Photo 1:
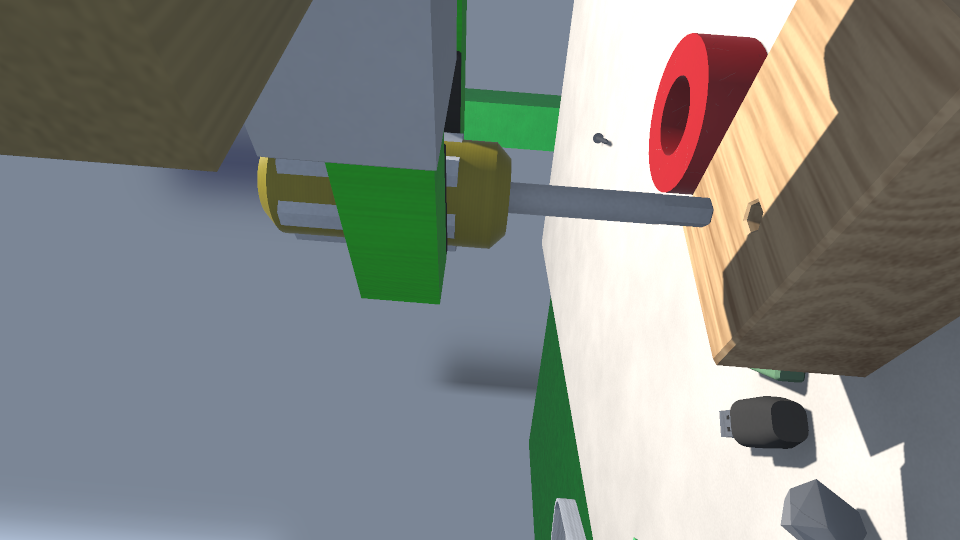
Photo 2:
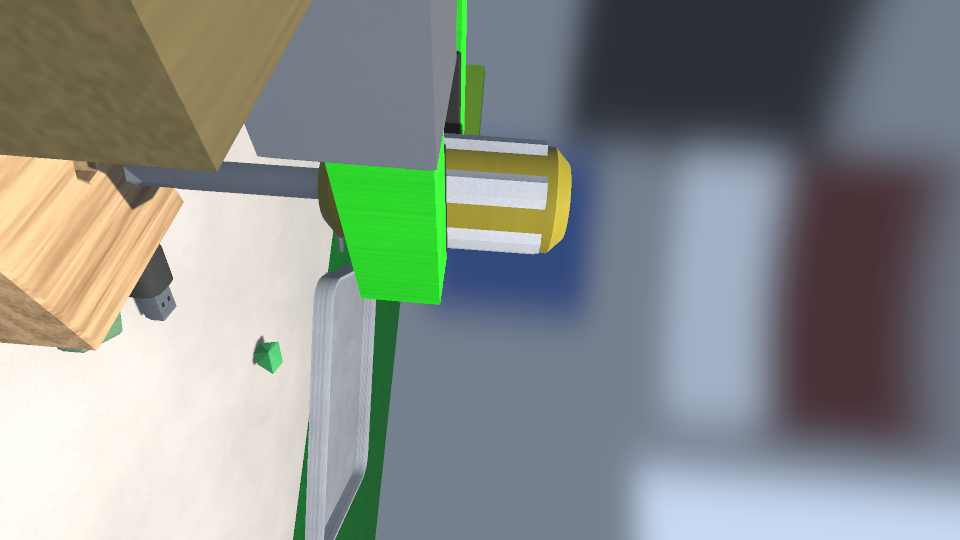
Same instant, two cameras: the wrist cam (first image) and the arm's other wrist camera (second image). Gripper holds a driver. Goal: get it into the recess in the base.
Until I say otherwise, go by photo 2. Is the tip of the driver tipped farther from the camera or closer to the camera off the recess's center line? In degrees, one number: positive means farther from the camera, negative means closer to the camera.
0
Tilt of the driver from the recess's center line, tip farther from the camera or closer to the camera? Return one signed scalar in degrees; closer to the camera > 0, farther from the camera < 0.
0
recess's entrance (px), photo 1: (752, 216)
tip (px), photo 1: (707, 213)
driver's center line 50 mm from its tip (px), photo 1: (466, 194)
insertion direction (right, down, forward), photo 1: [1.00, 0.08, -0.01]
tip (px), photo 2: (131, 170)
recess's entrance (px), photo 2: (87, 166)
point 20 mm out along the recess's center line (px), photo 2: (183, 174)
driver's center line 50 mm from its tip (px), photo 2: (371, 187)
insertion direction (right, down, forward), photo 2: [-1.00, -0.08, 0.01]
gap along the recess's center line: 9 mm
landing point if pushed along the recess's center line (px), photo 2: (87, 166)
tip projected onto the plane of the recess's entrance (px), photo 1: (752, 216)
